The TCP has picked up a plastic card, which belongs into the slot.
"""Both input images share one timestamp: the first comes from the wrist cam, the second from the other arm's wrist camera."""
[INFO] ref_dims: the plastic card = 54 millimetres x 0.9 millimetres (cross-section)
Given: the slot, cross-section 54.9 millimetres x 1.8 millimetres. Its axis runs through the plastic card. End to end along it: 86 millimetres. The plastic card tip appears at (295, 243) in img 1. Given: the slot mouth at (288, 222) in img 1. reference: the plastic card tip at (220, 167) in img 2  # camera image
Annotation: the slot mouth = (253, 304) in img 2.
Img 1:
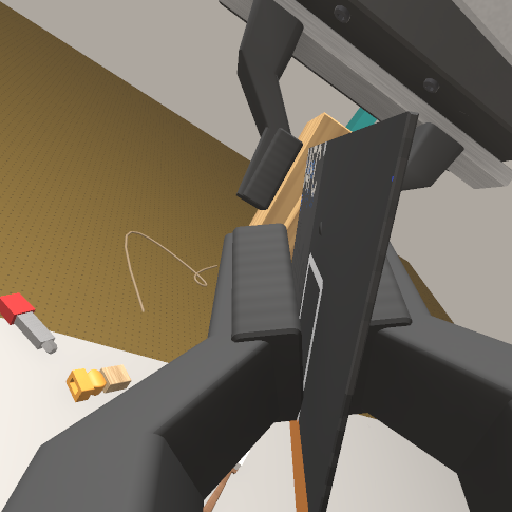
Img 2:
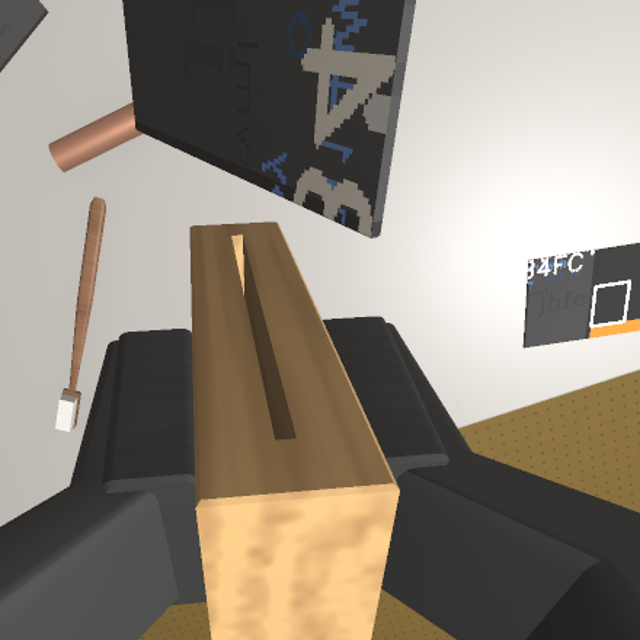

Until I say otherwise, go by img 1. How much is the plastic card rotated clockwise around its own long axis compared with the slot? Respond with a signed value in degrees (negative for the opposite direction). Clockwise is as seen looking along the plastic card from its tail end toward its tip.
-23

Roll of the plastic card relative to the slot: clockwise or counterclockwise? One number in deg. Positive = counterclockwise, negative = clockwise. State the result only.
+23

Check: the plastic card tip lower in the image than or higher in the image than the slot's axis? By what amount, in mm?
3.8 mm lower

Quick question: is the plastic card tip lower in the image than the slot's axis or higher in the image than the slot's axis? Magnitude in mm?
3.8 mm lower

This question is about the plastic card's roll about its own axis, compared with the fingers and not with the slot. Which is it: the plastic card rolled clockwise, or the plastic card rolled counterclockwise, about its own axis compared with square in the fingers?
clockwise

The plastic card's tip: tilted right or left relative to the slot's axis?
right

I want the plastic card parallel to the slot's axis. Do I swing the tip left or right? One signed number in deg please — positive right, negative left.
-2

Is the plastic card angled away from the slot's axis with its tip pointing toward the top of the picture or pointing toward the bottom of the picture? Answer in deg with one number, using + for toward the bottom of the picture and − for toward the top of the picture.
+1

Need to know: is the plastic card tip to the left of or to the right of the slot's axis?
right

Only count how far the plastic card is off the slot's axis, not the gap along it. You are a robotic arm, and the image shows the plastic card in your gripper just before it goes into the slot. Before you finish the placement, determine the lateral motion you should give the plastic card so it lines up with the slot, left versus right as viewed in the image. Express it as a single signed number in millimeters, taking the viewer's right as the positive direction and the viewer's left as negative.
-1.3 mm
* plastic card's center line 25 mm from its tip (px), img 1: (302, 263)
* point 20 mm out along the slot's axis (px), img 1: (292, 234)
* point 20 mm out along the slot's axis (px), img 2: (249, 121)
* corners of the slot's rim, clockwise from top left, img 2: (231, 236), (242, 236), (295, 434), (274, 436)
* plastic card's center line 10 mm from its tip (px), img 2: (218, 58)
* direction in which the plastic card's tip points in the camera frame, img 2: [-0.02, 0.79, 0.61]
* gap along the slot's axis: 15.2 mm
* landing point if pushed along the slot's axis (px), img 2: (227, 297)
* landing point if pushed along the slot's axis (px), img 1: (292, 234)
